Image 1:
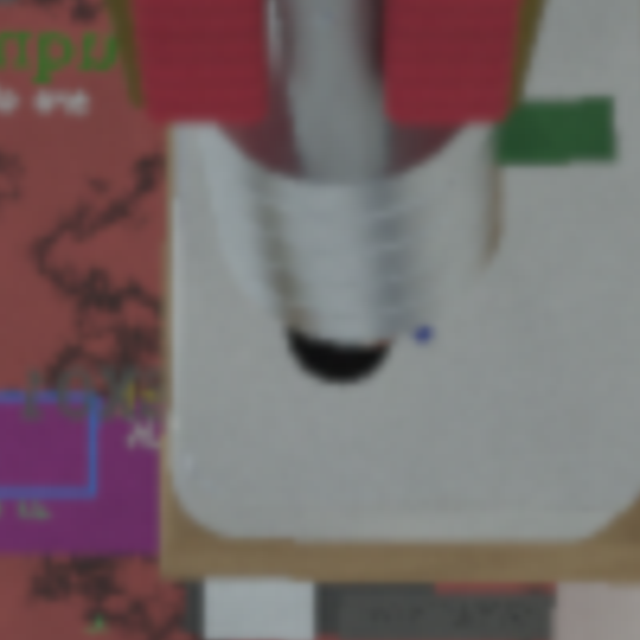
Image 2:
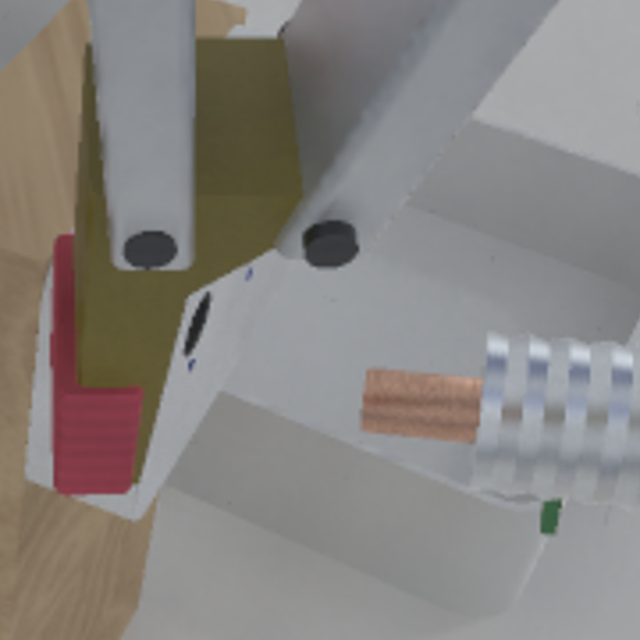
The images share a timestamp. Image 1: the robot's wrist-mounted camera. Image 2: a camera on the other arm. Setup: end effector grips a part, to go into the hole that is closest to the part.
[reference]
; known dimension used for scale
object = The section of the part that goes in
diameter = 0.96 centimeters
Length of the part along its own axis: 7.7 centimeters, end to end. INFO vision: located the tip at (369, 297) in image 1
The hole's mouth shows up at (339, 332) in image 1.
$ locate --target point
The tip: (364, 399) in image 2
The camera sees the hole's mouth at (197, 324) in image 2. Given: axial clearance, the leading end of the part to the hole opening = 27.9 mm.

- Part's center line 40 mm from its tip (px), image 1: (344, 64)
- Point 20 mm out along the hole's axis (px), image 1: (361, 279)
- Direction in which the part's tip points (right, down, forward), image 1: [0.06, 0.49, 0.87]
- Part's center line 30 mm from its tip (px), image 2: (578, 421)
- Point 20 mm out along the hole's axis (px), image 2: (320, 368)
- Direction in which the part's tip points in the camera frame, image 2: [-0.96, -0.12, 0.25]
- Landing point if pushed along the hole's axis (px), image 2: (188, 337)
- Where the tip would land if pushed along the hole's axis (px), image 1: (338, 369)

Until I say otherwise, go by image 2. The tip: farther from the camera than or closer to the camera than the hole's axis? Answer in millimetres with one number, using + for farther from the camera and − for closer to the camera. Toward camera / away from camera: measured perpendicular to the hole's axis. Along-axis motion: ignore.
-3

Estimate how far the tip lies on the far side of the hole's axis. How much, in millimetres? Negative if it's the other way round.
-3

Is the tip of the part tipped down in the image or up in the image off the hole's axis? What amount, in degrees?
Down, 14 deg

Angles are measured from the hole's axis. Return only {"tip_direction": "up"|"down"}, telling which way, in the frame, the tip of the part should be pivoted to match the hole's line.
{"tip_direction": "up"}

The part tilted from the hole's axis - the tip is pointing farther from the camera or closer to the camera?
Closer

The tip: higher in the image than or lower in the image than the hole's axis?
Lower

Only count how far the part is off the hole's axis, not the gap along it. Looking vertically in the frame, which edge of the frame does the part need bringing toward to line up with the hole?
The top edge
